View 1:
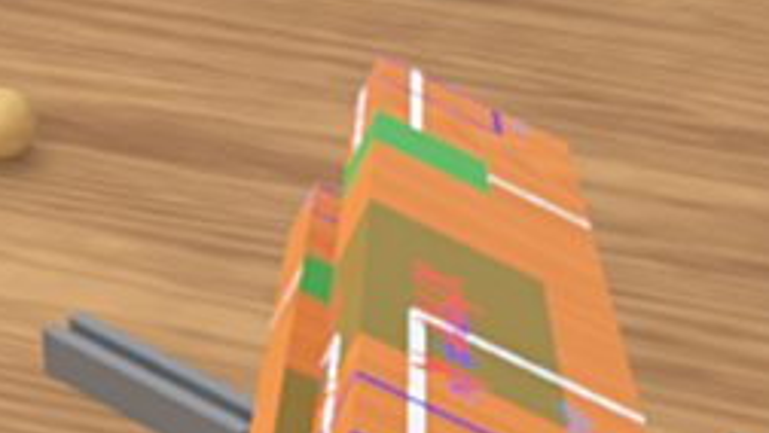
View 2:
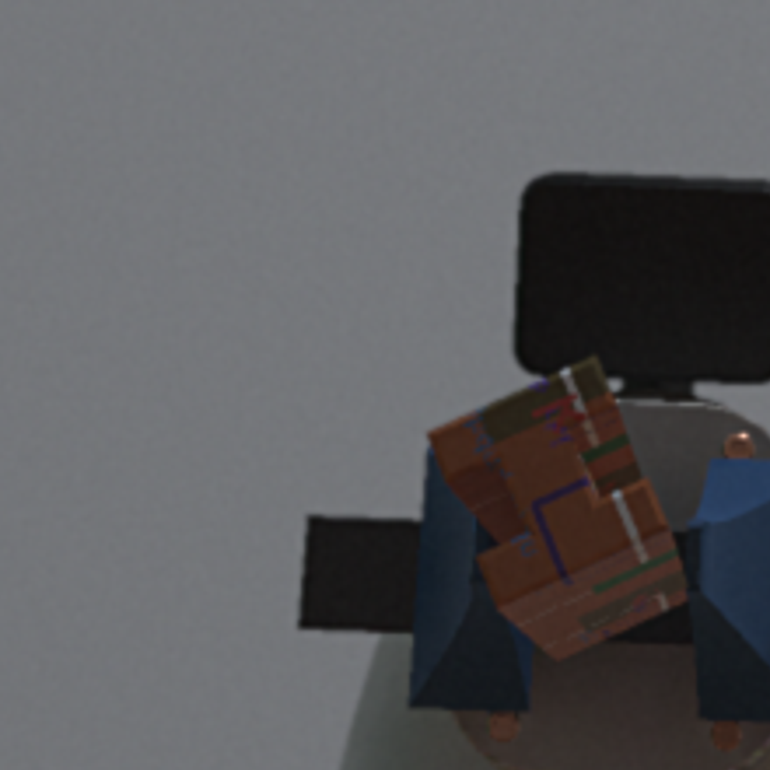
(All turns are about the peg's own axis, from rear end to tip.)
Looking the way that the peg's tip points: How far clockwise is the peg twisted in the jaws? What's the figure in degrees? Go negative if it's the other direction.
27
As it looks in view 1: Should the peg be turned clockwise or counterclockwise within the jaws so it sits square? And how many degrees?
Counterclockwise, 27°
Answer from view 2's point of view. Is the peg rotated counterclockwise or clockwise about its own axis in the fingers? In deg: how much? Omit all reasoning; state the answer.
Counterclockwise, 27°
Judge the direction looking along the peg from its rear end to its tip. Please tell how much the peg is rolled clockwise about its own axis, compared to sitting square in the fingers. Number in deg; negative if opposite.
27
